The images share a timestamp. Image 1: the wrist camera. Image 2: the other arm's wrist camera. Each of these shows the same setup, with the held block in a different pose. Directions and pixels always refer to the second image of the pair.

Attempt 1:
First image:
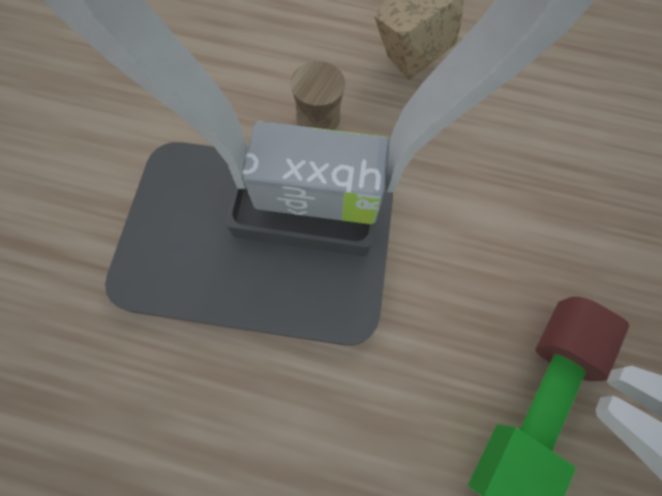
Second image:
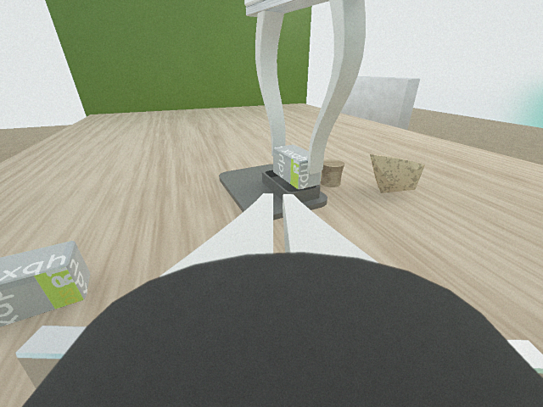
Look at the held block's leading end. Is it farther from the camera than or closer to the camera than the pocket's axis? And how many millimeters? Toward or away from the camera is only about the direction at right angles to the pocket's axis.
Closer, 2.3 mm
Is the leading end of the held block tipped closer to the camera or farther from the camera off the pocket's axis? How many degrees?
Closer, 1°
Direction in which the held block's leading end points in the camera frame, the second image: [0.01, 0.88, 0.47]

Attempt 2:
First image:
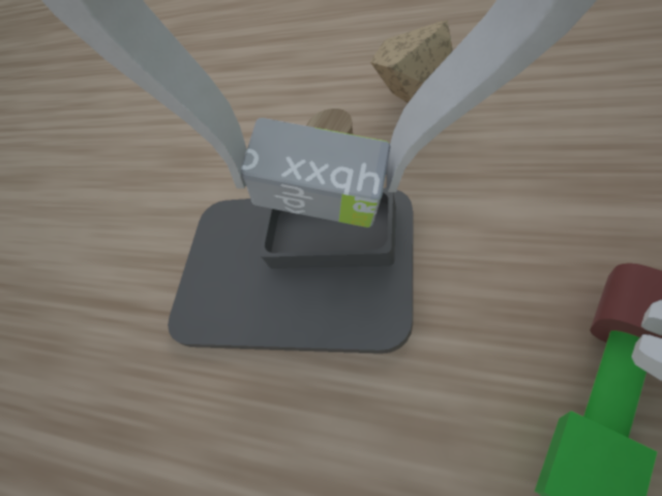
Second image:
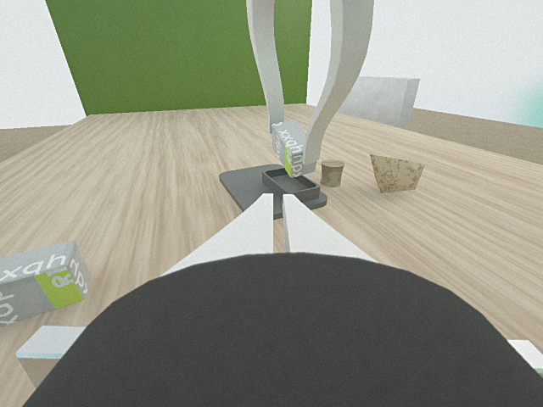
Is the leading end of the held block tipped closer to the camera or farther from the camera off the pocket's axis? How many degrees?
Farther, 19°
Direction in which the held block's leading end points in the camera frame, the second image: [0.03, 0.67, 0.74]

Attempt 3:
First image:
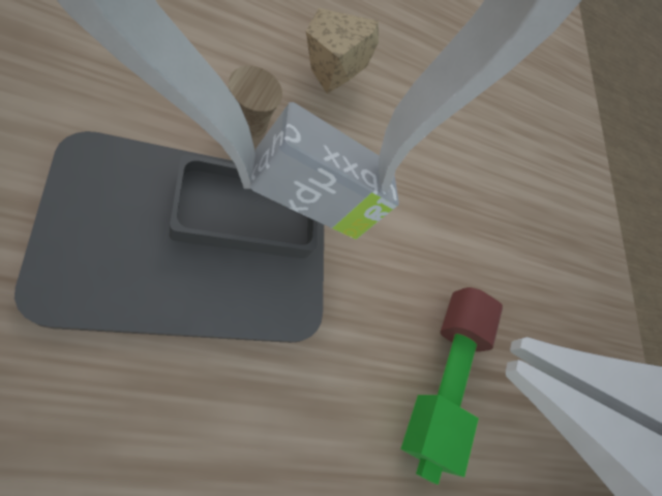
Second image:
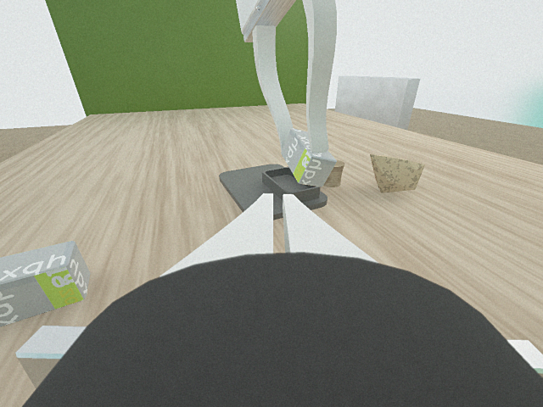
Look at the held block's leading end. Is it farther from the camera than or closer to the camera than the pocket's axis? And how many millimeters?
Closer, 16.4 mm
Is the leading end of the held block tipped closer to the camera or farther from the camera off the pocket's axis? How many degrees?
Farther, 6°
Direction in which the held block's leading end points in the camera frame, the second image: [-0.34, 0.76, 0.56]

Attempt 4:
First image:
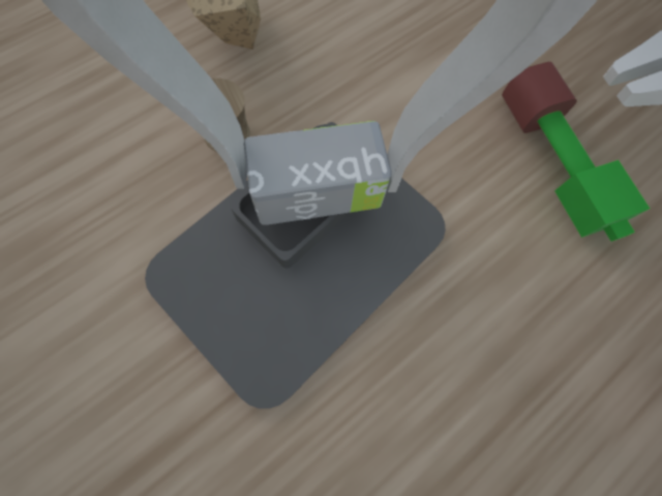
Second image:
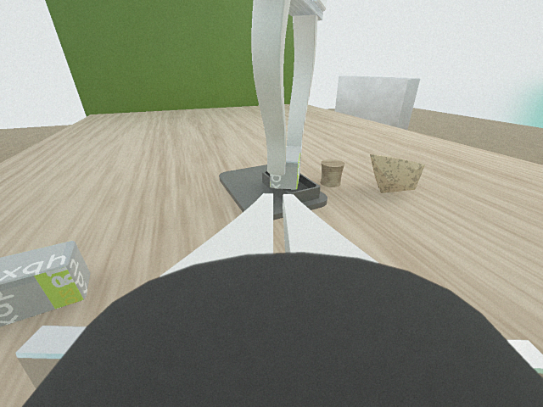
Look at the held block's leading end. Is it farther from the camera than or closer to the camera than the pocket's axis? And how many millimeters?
Closer, 2.4 mm
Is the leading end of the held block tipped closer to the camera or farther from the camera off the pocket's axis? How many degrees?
0°
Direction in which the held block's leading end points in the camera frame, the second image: [-0.01, 0.88, 0.48]

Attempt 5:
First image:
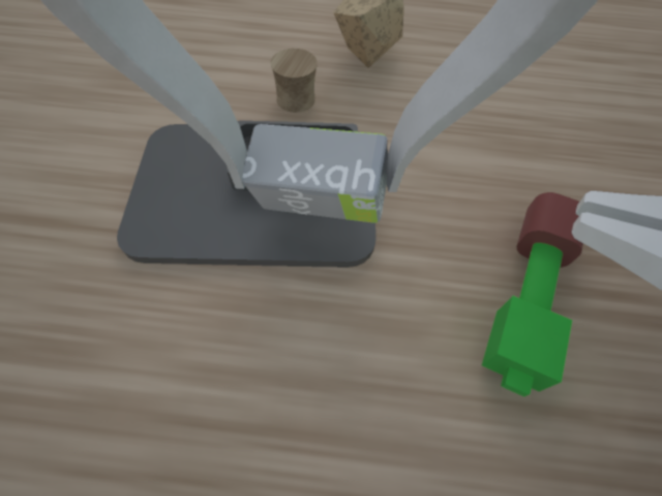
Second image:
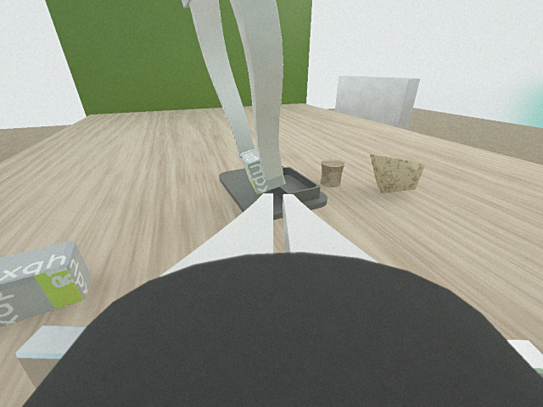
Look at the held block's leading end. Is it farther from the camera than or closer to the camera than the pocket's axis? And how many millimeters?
Closer, 26.1 mm
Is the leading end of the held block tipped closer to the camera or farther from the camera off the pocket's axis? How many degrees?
Closer, 4°
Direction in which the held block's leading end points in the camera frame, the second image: [0.29, 0.87, 0.40]
